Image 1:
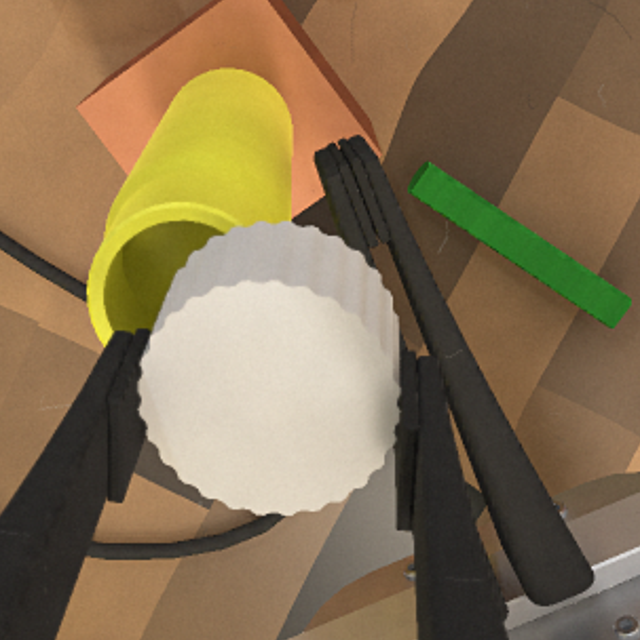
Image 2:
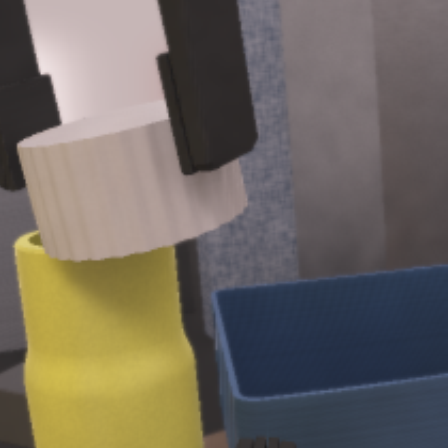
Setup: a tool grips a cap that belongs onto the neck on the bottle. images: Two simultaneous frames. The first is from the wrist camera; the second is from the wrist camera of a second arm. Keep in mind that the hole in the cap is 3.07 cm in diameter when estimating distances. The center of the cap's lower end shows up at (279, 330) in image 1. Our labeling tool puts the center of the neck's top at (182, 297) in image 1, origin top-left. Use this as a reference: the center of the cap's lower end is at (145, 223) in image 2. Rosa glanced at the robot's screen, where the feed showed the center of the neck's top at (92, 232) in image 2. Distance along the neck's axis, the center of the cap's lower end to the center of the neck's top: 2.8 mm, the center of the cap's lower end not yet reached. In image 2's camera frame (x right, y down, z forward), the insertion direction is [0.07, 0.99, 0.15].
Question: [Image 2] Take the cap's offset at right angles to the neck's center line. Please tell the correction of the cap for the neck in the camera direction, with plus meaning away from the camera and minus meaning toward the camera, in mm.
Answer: +11.9 mm

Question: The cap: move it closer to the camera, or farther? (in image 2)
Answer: Farther

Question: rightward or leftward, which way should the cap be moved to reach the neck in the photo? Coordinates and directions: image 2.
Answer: leftward

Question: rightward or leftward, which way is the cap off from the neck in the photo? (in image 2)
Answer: rightward

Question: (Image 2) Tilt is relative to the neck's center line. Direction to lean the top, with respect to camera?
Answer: Away from the camera.

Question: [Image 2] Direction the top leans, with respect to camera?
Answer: Toward the camera.
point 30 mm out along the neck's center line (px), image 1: (156, 388)
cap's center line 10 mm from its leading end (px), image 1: (273, 367)
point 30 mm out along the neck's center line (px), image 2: (76, 65)
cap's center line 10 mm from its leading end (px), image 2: (131, 165)
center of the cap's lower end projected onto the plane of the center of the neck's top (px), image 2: (146, 240)
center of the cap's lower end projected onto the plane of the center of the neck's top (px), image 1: (280, 322)

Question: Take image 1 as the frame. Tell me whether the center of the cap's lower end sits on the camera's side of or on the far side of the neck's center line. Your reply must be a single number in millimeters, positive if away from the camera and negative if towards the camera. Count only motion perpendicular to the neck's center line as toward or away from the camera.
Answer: +1.5

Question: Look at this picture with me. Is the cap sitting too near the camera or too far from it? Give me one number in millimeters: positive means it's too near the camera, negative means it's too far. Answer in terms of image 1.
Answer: -1.5 mm
